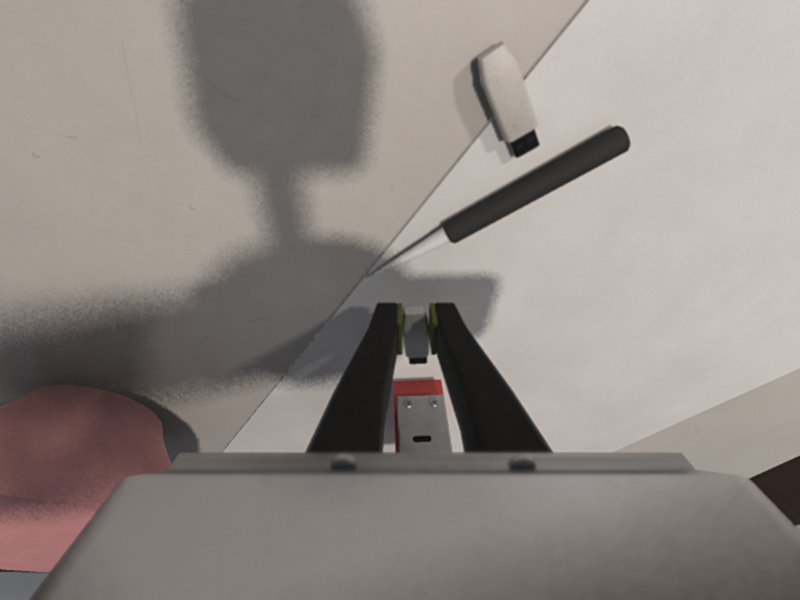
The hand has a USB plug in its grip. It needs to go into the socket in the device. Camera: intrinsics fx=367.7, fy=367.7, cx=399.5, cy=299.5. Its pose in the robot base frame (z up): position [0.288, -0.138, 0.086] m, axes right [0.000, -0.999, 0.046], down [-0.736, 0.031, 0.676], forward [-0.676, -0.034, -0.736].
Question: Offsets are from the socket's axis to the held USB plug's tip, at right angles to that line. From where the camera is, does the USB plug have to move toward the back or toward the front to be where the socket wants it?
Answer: front
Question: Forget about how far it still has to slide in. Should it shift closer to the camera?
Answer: Yes
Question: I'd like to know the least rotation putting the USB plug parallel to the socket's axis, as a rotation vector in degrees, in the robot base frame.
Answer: [0, 0, -5]
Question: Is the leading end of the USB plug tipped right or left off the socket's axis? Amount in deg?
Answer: right, 5°
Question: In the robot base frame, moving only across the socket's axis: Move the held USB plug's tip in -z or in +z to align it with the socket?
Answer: +z
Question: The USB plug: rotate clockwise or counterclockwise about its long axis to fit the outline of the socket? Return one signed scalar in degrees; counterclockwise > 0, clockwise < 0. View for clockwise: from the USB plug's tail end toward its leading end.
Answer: 3
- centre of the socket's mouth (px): (422, 438)
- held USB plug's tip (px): (418, 362)
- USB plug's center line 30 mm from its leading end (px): (414, 314)
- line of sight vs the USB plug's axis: 38°
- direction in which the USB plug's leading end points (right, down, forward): [0.08, 0.73, 0.68]
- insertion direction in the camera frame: [0.00, 0.74, 0.68]
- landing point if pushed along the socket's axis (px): (416, 404)
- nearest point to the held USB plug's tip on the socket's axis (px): (425, 398)
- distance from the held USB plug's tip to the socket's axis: 19 mm
